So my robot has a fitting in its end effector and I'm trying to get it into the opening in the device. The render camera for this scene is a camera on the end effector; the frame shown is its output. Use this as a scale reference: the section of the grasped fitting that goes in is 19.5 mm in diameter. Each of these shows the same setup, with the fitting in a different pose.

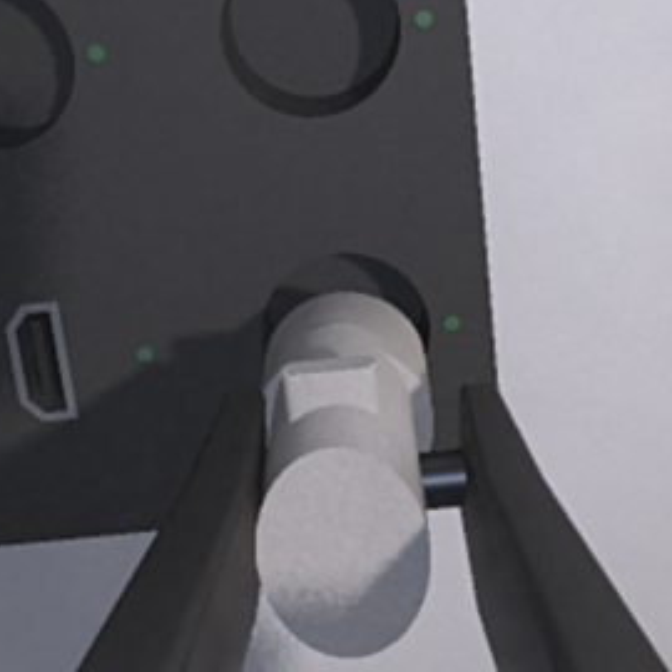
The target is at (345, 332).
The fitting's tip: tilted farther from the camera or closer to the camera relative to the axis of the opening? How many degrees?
0°
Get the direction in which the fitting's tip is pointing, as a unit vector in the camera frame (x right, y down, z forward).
[-0.01, -0.21, 0.98]
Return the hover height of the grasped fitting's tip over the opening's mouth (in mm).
8 mm

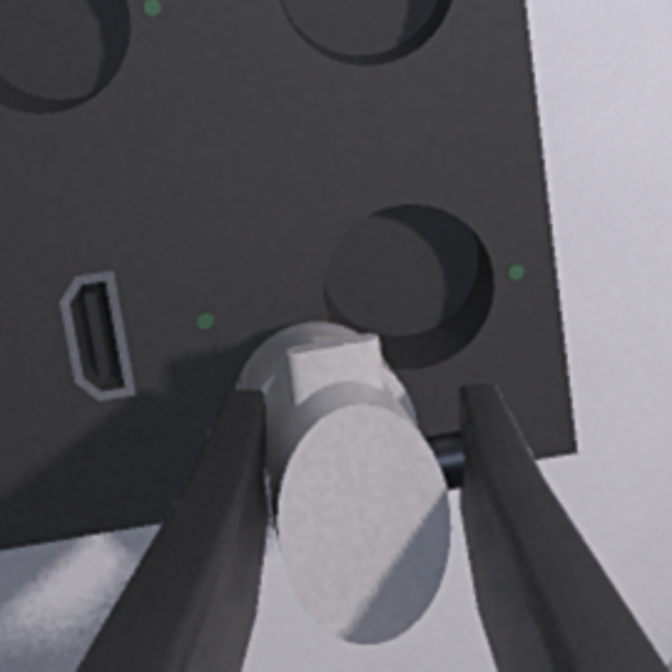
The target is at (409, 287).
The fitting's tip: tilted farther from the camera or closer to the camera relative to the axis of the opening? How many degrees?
farther, 6°
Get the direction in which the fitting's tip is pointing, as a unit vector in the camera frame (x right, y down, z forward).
[-0.18, 0.00, 0.98]
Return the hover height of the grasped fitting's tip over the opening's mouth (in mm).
7 mm

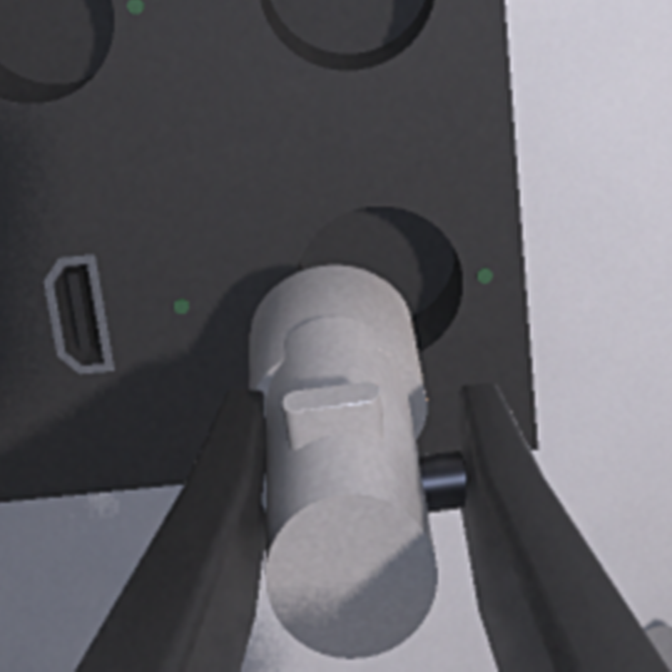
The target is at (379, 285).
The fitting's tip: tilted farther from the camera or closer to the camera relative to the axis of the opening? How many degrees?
closer, 13°
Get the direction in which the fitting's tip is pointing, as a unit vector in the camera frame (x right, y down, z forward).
[-0.08, -0.42, 0.90]
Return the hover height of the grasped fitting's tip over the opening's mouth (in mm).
11 mm

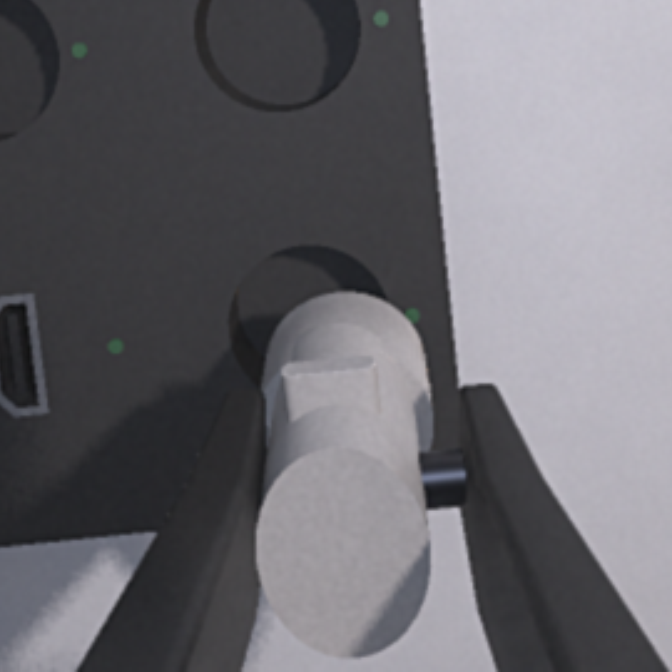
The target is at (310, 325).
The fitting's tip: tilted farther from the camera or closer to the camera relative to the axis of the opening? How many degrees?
closer, 8°
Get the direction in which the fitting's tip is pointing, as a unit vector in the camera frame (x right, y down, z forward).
[-0.01, -0.21, 0.98]
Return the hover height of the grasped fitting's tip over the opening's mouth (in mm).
13 mm

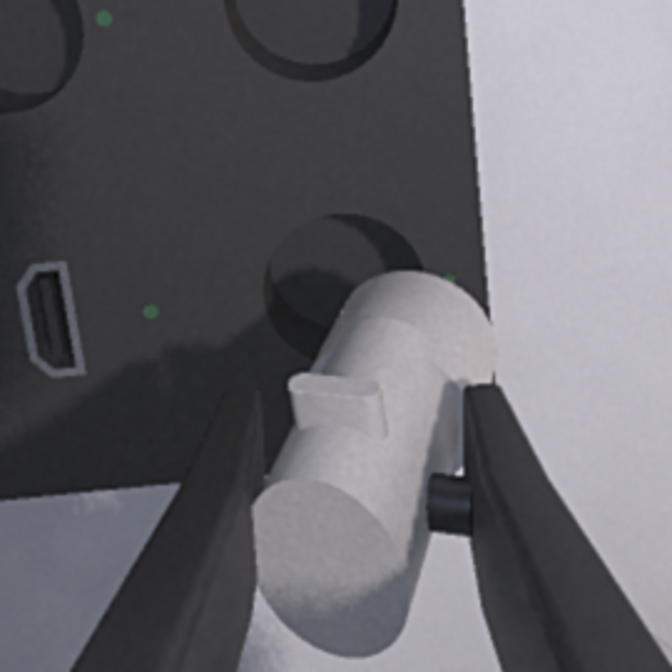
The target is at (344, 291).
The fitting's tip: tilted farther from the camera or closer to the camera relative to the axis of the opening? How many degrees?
closer, 10°
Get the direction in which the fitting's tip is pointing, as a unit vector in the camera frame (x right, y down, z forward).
[0.29, -0.38, 0.88]
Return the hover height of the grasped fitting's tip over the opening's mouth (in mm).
15 mm

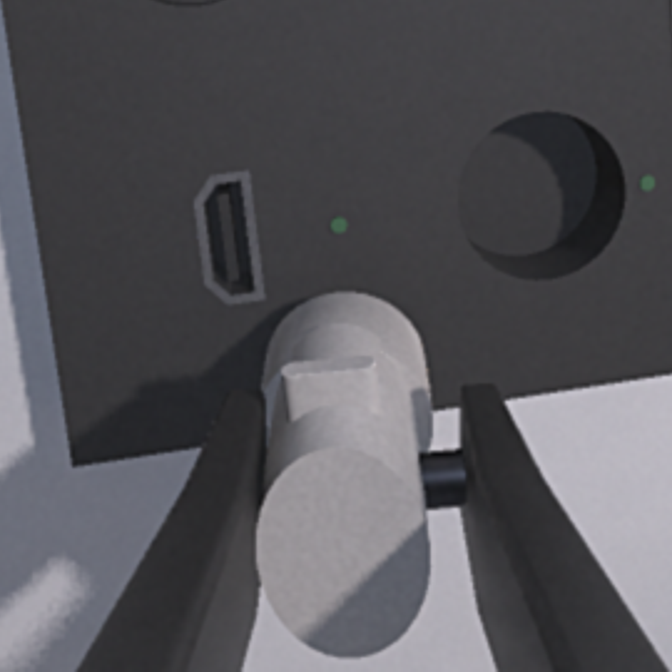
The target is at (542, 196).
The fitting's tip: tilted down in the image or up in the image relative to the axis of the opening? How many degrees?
up, 6°
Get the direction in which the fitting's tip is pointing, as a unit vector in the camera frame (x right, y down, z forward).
[-0.01, -0.21, 0.98]
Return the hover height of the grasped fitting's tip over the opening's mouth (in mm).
5 mm

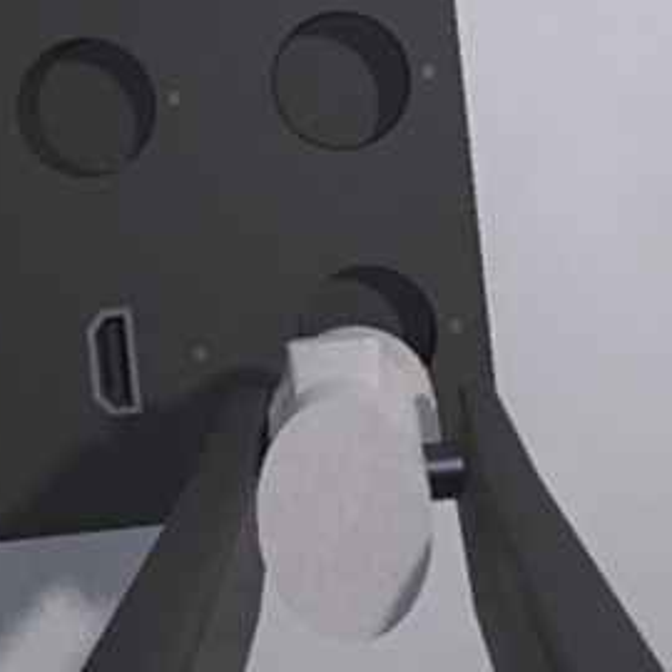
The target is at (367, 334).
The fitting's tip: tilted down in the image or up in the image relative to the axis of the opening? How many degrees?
down, 2°
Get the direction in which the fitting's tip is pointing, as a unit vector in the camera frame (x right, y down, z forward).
[0.02, 0.03, 1.00]
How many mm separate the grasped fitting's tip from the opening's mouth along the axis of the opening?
Hard to tell from nearly end-on: about 28 to 46 mm. A look from the side would help.

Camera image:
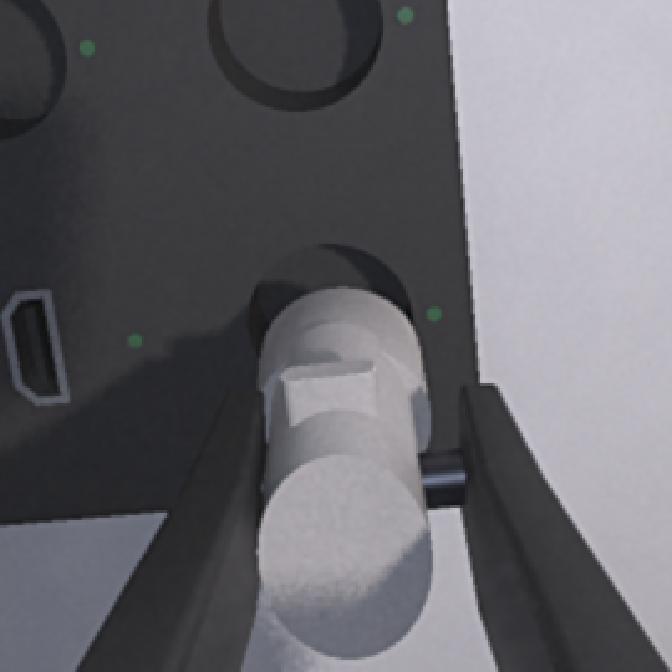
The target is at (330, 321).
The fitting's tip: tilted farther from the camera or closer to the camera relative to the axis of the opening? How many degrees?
closer, 2°
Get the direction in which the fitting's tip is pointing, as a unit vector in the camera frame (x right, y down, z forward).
[-0.03, -0.25, 0.97]
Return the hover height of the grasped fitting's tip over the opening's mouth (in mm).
11 mm
